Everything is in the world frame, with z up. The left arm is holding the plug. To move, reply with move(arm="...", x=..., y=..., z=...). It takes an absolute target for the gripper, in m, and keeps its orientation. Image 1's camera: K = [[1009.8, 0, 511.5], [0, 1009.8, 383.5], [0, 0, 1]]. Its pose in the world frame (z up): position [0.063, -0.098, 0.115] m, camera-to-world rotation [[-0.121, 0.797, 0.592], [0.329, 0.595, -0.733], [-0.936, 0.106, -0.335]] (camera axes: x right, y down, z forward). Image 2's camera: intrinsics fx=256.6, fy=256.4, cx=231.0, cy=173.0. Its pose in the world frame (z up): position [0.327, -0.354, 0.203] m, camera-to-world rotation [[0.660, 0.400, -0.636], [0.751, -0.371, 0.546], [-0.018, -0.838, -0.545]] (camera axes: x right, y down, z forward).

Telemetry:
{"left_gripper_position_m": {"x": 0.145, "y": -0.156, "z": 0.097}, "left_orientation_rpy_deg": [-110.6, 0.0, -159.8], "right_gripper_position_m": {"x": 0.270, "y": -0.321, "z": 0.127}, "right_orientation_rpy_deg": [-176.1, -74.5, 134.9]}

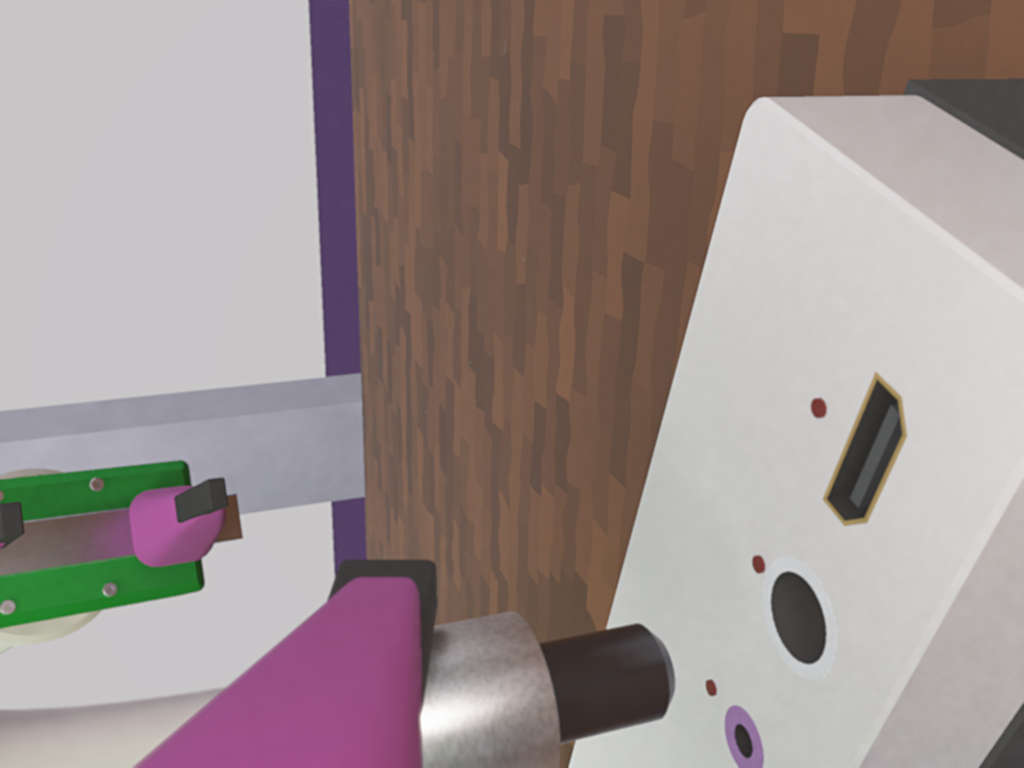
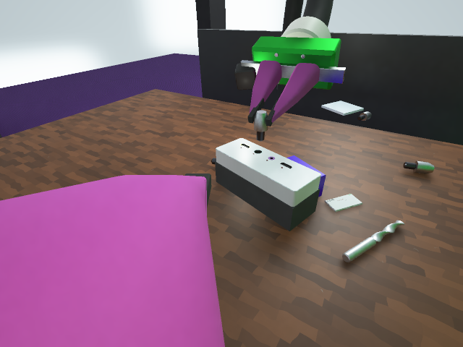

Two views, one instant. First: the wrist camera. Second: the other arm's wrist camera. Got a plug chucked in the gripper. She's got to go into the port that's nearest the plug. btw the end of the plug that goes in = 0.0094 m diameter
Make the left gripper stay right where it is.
move(arm="left", x=0.145, y=-0.156, z=0.097)
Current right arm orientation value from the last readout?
[-176.1, -74.5, 134.9]
